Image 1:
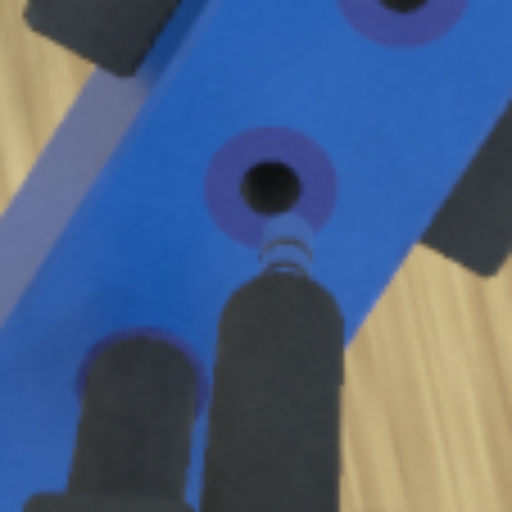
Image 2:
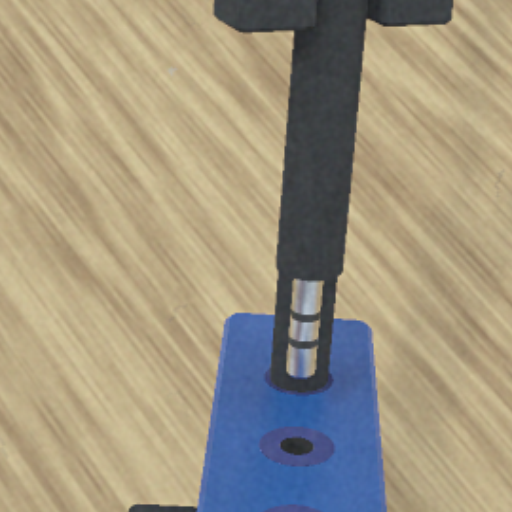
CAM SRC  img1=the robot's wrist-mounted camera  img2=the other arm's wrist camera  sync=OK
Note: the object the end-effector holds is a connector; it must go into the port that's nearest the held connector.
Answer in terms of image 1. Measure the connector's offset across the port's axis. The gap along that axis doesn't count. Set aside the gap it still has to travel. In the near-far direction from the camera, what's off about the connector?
It's too near the camera.
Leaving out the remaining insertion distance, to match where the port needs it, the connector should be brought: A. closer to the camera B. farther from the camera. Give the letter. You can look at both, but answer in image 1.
B
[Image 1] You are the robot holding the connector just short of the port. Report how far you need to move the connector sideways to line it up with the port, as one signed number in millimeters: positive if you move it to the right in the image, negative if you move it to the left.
-1.4 mm
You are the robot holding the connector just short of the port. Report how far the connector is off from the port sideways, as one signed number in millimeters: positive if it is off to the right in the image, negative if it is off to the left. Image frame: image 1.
+1.4 mm
